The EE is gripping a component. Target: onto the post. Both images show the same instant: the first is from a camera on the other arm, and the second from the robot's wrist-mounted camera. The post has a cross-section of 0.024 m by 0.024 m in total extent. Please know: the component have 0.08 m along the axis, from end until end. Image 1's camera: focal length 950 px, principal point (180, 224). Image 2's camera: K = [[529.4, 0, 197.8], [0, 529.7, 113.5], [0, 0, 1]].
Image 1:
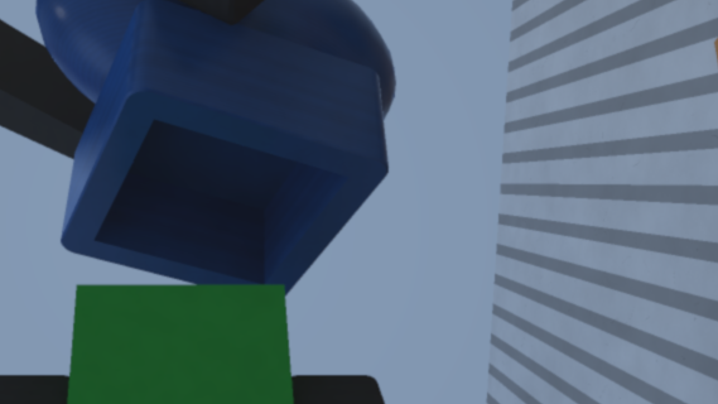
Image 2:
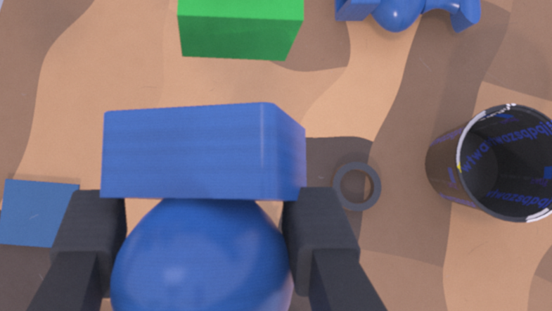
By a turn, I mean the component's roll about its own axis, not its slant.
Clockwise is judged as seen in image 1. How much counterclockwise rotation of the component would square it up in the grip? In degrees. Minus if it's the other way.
20
